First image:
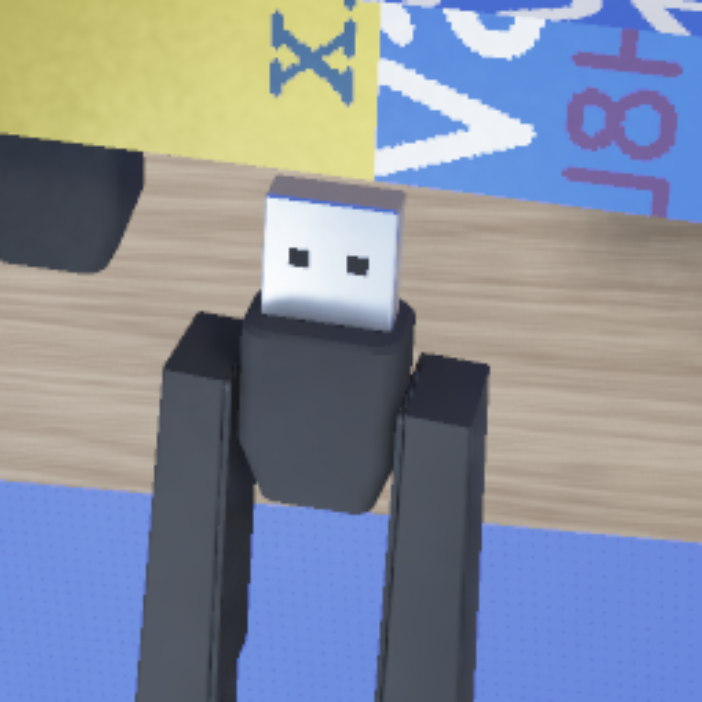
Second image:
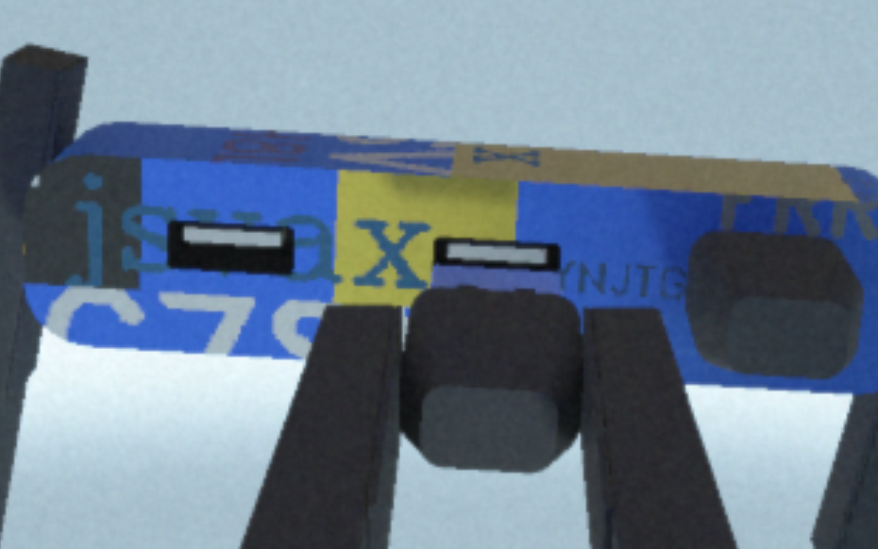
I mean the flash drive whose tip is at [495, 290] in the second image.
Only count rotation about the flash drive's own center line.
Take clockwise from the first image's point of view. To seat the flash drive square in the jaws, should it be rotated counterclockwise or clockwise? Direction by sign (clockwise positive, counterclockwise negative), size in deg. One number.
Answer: +2.7
